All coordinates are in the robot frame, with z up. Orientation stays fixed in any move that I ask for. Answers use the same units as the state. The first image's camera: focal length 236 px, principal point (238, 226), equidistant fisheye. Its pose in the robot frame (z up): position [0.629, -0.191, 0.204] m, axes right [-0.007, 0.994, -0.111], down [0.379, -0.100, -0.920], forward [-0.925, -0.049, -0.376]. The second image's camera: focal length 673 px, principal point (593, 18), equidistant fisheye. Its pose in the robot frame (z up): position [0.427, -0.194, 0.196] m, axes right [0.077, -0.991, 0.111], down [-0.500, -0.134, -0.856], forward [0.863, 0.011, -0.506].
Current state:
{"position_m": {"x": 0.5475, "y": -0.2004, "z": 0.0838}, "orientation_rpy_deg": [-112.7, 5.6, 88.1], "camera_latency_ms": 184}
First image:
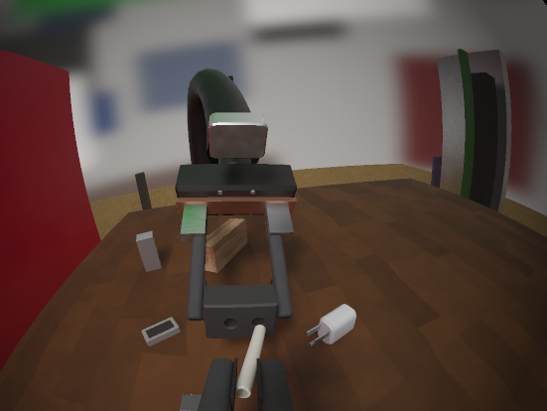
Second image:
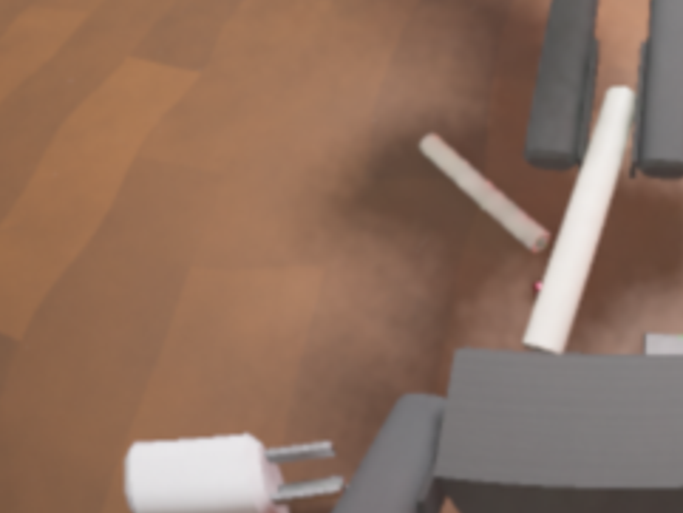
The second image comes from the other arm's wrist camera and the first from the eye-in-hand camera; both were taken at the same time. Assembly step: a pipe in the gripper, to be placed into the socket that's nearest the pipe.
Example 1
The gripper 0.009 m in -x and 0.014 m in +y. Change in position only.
{"x": -0.0090, "y": 0.0140, "z": 0.0000}
